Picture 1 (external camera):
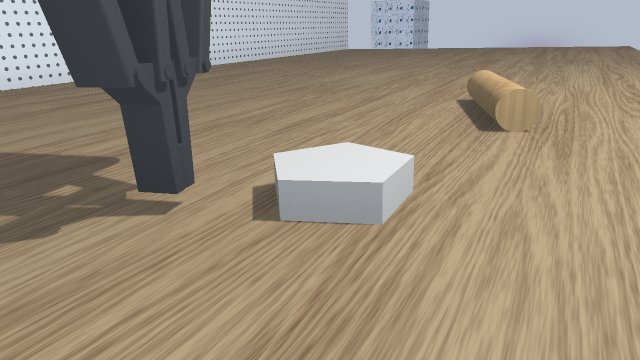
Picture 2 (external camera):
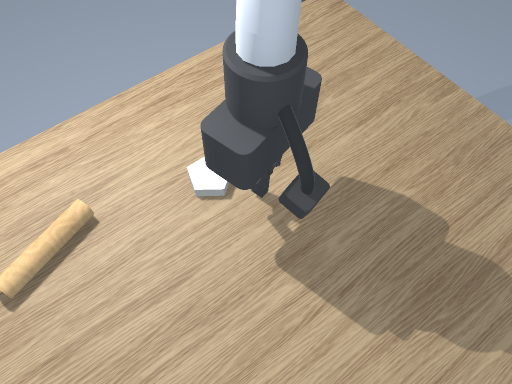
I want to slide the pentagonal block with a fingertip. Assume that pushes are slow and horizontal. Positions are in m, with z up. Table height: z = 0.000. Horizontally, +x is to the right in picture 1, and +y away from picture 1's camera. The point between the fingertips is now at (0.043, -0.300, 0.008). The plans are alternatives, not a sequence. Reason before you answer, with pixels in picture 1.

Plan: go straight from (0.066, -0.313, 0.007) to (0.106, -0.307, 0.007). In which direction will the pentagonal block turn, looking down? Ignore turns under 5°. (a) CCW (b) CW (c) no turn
Center of mass: (339, 179)
Path: (219, 201) to (329, 192)
Looking along the push, its line passes 0.012 m right of the center of mass.
Pushing on the right turns it counterclockwise.
Answer: a

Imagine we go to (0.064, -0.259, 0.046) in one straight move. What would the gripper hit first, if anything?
Path of the gripper's tip: (167, 187) to (230, 76)
Height above the table: 0.008 m to 0.046 m
Nothing is in the way.
Answer: Nothing

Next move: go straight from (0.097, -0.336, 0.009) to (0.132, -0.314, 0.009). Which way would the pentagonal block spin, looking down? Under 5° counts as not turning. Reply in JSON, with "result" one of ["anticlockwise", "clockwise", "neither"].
Center of mass: (339, 179)
Path: (302, 217) to (401, 190)
Looking along the push, its line passes 0.028 m right of the center of mass.
Pushing on the right turns it counterclockwise.
Answer: {"result": "anticlockwise"}

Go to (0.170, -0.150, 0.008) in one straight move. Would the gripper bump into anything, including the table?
Path of the gripper's tip: (167, 187) to (415, 110)
Height above the table: 0.008 m to 0.008 m
Nothing is in the way.
Answer: No.

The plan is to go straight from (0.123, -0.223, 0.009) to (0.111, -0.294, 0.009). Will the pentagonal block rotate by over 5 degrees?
Center of mass: (339, 179)
Path: (356, 134) to (339, 174)
The line of the push goes through the center of mass.
That leaves almost no lever to turn it.
Answer: No
